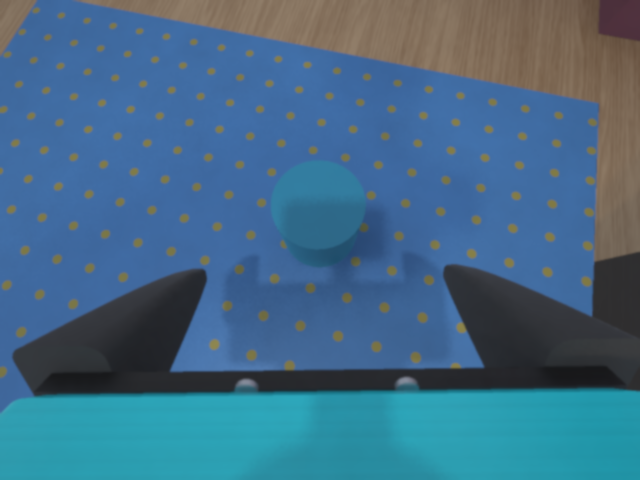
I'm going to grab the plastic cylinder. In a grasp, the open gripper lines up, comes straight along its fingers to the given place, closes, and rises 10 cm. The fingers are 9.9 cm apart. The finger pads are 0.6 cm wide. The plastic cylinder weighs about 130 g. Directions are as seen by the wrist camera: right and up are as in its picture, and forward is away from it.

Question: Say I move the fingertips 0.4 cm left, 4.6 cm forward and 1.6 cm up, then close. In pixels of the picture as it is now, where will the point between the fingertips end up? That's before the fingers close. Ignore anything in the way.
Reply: (316, 235)

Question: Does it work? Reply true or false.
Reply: false

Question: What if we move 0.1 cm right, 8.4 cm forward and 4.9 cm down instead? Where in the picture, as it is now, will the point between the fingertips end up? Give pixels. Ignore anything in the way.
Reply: (324, 329)

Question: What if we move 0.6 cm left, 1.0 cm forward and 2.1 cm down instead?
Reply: (311, 317)

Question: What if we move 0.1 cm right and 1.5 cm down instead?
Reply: (326, 307)

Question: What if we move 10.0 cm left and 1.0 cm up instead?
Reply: (85, 249)

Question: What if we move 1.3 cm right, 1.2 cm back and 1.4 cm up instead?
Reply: (360, 239)

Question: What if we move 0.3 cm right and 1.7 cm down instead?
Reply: (332, 314)

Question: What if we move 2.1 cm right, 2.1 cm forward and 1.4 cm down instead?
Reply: (366, 297)
